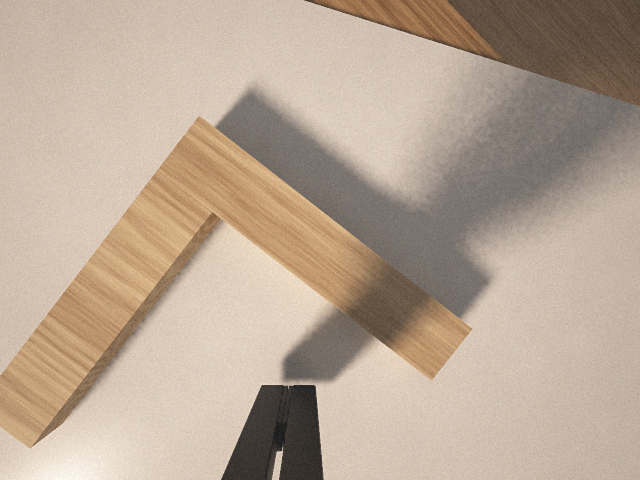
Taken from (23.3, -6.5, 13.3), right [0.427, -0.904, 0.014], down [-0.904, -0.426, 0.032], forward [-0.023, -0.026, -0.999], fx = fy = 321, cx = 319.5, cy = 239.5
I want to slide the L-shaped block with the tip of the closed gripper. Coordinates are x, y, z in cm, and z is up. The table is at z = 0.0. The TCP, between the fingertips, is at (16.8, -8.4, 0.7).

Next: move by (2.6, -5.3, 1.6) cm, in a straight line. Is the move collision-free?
Yes

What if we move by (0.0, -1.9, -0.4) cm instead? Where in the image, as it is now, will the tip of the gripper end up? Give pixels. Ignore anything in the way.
(330, 411)

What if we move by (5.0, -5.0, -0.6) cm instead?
(448, 331)

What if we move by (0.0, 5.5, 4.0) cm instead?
(89, 390)
